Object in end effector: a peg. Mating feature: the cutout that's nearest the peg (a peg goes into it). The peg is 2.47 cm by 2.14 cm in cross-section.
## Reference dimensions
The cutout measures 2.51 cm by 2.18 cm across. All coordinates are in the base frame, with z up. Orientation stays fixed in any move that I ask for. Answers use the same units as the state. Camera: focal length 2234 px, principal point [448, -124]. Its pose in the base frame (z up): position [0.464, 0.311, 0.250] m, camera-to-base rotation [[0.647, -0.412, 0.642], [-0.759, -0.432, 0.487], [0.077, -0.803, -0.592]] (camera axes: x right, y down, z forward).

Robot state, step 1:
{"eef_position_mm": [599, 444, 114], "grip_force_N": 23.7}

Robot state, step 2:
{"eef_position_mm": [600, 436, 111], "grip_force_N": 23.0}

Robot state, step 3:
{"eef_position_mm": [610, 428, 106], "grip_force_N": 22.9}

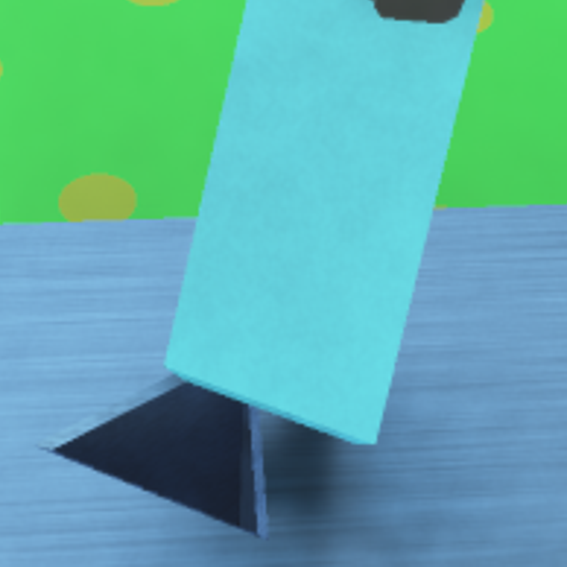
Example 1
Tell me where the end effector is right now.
[610, 428, 106]
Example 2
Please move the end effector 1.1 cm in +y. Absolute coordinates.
[610, 439, 106]
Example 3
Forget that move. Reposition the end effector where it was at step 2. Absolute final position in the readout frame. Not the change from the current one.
[600, 436, 111]
